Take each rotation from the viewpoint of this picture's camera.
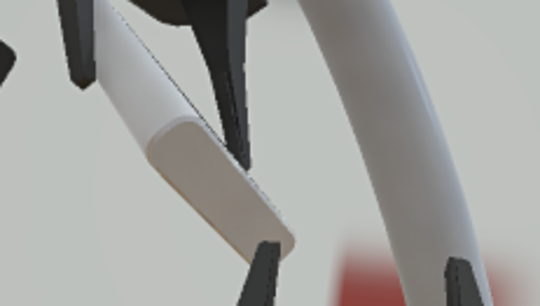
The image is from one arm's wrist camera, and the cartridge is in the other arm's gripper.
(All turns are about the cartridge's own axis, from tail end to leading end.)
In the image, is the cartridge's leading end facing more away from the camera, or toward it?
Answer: toward

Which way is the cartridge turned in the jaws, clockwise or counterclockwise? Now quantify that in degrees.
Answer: clockwise, 15 deg

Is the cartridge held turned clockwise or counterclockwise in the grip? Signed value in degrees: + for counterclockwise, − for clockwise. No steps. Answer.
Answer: -15
